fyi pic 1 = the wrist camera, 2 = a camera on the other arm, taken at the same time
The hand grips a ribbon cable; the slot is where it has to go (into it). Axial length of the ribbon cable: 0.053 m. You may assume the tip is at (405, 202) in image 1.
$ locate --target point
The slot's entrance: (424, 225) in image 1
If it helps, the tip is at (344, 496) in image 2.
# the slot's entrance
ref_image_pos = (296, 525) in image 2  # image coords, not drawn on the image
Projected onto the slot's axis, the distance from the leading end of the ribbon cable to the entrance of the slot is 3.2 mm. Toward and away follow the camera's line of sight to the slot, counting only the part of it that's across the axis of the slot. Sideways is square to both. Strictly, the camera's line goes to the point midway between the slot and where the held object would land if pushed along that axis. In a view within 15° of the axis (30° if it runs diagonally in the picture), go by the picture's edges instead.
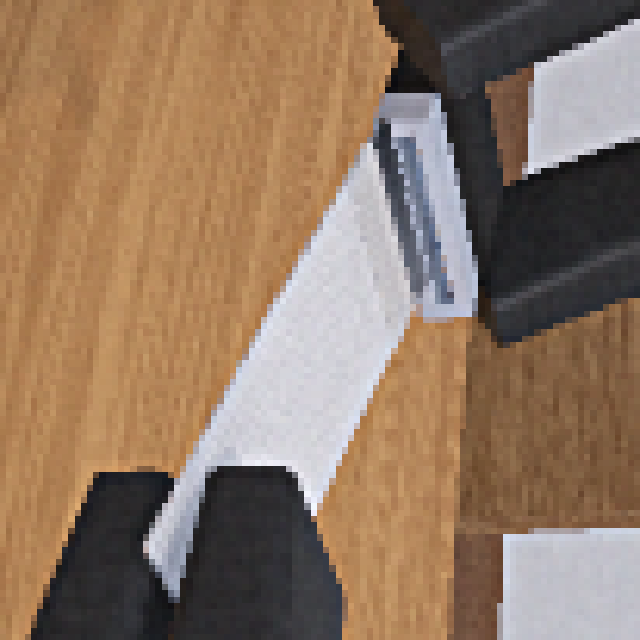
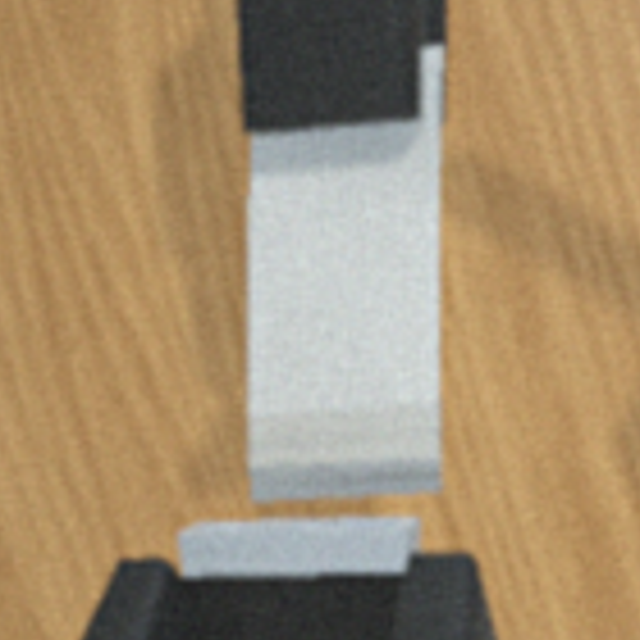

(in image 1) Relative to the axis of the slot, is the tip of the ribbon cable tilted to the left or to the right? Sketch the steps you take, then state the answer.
Tip at (405, 202)
30 mm back along its center line: (292, 418)
If it were straight, that would be at (342, 418)
The difference has a component of 49.1 px to the left
At about 10.71 px/mm, that's 49.1 / 10.71 = 4.6 mm
Its tail end leans asin(4.6 / 30) = 9° that way, so its tip points to the right
Final answer: Right
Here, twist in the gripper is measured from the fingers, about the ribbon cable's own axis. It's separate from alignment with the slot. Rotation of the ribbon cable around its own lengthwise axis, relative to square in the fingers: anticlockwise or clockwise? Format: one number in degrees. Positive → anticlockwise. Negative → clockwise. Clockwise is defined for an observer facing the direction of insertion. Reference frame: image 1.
0
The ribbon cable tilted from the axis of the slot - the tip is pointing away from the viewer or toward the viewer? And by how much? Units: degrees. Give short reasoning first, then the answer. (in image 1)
If it were straight, the ribbon cable would be seen about 43° from end-on
It's seen about 49° from end-on
Its tail end leans 49 - 43 = 6° away from the viewer, so its tip points toward the viewer
Final answer: 6° toward
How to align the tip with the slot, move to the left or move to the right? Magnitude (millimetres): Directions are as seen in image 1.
2.7 mm right
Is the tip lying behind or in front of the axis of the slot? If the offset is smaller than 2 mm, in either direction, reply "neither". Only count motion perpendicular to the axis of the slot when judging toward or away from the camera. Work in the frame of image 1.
In front
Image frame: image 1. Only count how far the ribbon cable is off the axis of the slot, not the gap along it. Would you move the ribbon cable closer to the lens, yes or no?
No
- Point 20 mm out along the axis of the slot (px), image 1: (387, 359)
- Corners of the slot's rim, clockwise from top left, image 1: (394, 138), (412, 137), (452, 305), (436, 305)
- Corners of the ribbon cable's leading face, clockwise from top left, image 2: (253, 501), (255, 501), (440, 492), (438, 492)
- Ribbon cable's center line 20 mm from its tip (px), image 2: (341, 325)
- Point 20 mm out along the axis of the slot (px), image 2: (283, 355)
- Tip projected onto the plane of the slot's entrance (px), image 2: (346, 523)
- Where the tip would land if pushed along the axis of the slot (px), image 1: (411, 182)
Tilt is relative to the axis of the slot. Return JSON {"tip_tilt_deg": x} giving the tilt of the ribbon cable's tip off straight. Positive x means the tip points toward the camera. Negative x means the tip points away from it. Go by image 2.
{"tip_tilt_deg": 10}
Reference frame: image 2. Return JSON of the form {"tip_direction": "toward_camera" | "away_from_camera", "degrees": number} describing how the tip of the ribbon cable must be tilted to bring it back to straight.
{"tip_direction": "away_from_camera", "degrees": 10}
